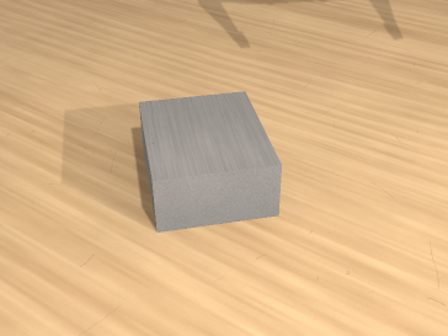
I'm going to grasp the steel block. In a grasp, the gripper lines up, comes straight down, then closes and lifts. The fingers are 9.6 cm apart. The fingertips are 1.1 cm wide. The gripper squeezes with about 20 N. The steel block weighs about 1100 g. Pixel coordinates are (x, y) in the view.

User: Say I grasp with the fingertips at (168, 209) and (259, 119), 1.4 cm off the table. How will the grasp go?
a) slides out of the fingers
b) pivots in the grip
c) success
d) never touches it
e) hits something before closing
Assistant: e
